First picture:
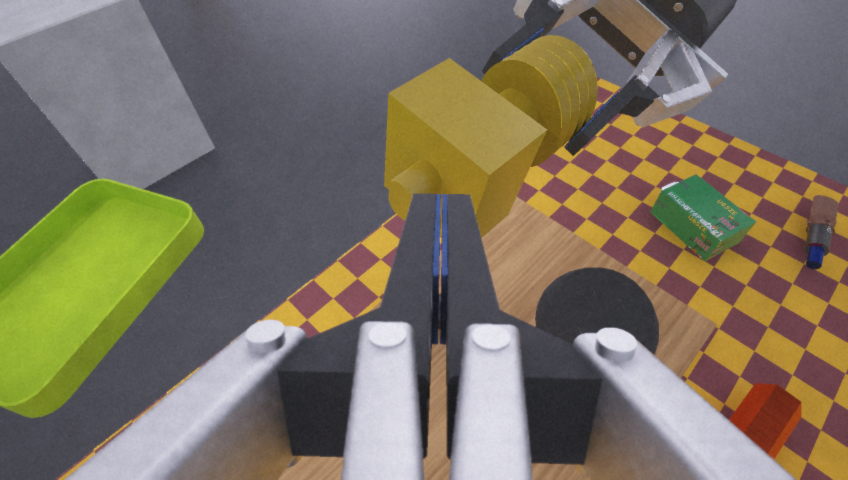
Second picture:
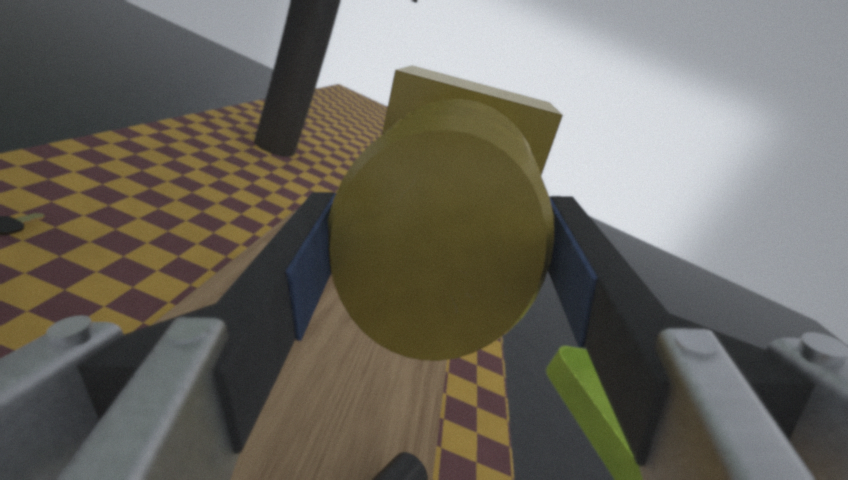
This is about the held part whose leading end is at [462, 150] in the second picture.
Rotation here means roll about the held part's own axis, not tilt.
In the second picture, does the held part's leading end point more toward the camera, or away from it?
away

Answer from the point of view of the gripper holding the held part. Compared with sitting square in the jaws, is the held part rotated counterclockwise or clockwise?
clockwise

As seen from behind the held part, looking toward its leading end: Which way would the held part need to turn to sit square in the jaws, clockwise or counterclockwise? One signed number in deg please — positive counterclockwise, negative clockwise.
13
